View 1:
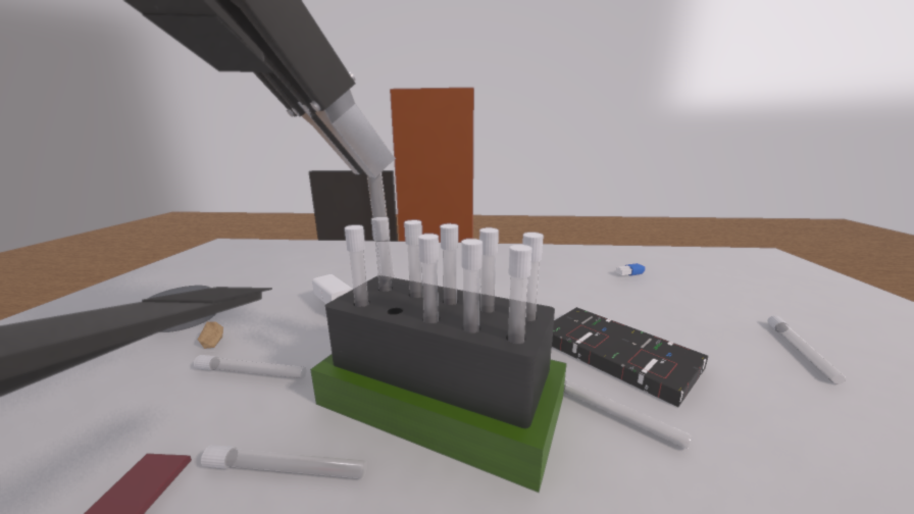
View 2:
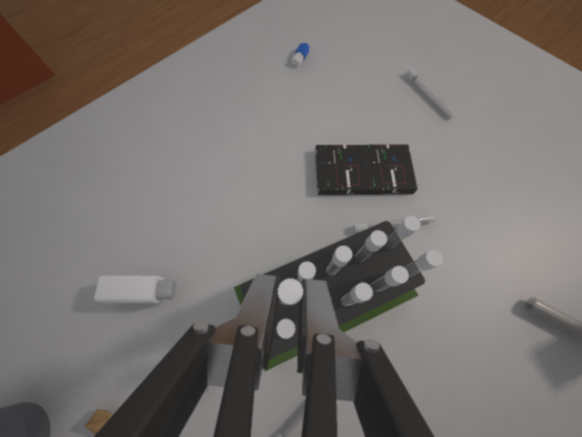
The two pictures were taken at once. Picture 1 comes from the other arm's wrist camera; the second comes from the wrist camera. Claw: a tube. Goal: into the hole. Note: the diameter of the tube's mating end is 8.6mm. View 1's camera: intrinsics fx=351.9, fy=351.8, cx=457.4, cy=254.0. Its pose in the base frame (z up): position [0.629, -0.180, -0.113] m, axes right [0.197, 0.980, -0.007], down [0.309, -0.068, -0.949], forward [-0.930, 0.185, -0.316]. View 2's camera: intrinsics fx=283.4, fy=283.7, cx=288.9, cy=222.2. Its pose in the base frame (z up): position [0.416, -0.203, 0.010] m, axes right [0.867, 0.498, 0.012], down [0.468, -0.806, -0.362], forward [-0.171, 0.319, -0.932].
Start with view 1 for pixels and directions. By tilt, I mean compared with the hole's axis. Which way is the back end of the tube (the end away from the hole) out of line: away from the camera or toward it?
Toward it
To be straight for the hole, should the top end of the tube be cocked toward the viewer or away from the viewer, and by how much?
Away from the viewer, 3.4°
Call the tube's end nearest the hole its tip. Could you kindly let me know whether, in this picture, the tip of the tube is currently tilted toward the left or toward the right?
The tip is tilted toward the right.
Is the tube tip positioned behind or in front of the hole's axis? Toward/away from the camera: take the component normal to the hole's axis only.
behind
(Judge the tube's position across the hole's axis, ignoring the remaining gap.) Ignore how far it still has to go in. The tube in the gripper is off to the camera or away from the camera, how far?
Away from the camera, 25.9 mm.
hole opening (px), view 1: (394, 310)
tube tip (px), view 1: (387, 277)
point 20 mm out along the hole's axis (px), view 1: (392, 280)
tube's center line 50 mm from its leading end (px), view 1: (378, 204)
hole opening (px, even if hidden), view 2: (317, 314)
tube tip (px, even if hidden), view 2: (285, 298)
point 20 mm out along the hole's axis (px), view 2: (320, 313)
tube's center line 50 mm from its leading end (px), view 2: (287, 295)
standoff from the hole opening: 12.0 mm
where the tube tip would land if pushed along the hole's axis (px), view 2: (285, 300)
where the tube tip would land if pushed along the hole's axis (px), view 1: (389, 293)
